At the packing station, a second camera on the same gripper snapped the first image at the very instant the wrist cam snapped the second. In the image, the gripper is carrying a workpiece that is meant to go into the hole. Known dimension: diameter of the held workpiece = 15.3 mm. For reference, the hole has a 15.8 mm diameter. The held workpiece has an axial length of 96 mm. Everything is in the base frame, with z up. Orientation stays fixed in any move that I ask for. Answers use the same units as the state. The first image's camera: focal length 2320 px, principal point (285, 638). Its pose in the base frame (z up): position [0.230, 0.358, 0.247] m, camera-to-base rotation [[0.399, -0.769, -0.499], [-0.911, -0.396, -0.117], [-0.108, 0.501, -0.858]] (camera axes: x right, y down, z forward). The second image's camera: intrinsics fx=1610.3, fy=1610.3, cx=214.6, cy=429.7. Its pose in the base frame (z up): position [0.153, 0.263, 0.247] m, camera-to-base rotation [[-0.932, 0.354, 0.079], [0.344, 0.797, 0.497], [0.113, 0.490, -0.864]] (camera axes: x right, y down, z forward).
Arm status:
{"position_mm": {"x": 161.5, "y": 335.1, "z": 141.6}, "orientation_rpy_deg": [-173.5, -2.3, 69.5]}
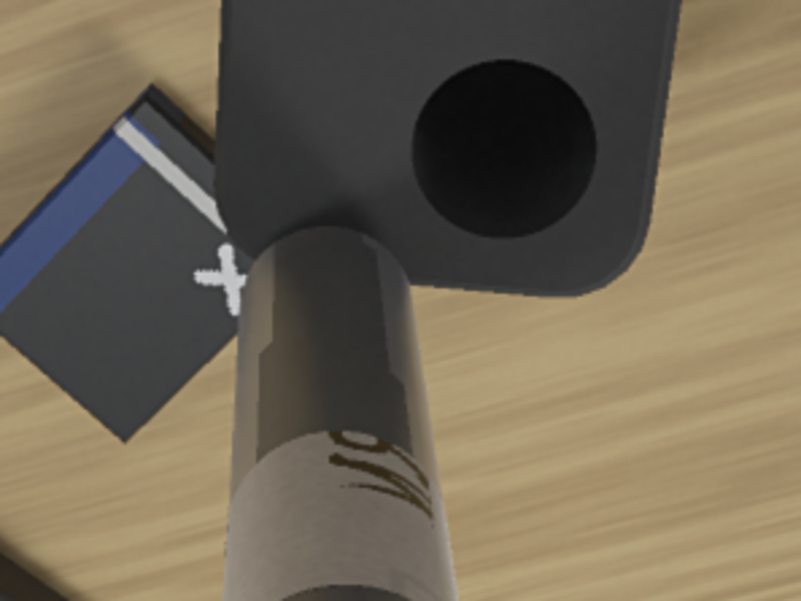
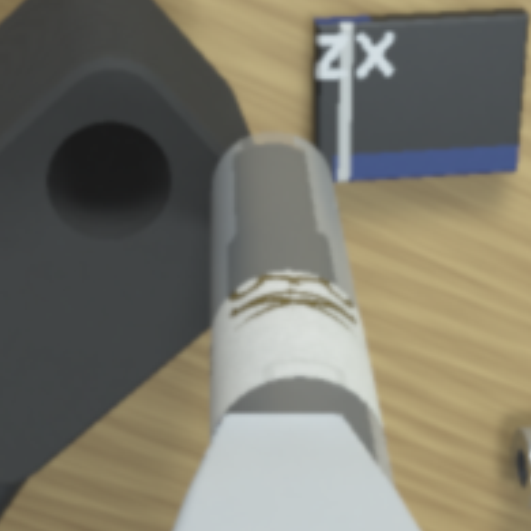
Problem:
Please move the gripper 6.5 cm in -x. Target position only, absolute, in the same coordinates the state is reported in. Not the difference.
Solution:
{"x": 96.5, "y": 335.1, "z": 141.6}
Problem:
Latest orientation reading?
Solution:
[-173.5, -2.3, 69.5]
